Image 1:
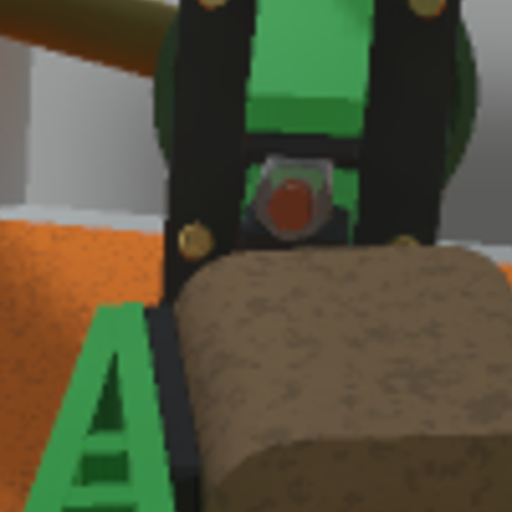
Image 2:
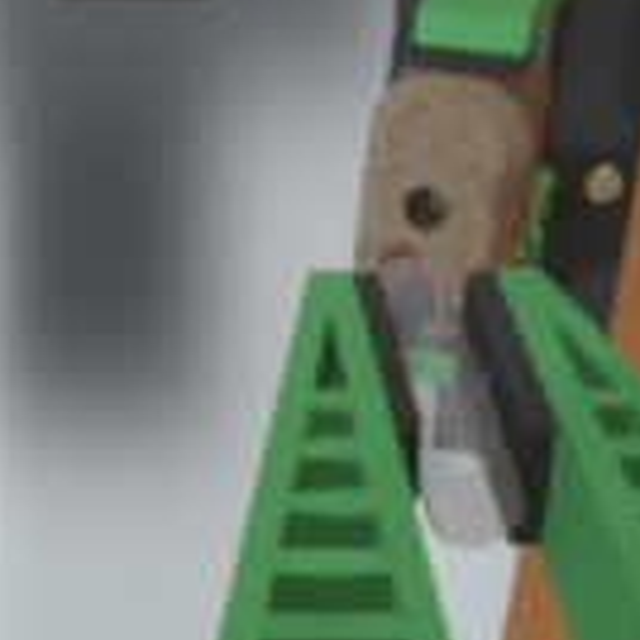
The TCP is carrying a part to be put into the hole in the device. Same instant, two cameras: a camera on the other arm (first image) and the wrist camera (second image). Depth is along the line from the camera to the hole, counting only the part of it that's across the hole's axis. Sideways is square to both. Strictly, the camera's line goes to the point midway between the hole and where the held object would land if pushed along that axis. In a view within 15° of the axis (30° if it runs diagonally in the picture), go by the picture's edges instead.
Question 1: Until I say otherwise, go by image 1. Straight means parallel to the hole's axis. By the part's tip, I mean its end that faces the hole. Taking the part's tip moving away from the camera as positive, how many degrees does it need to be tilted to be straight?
19°

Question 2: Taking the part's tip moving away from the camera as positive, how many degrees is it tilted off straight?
-19°

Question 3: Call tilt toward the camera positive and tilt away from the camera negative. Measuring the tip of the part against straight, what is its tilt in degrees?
+19°

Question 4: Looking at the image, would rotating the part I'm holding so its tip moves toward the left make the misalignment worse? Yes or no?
Yes

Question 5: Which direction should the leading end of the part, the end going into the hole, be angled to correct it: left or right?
right

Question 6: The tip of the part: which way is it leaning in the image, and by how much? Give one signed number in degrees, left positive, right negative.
3°
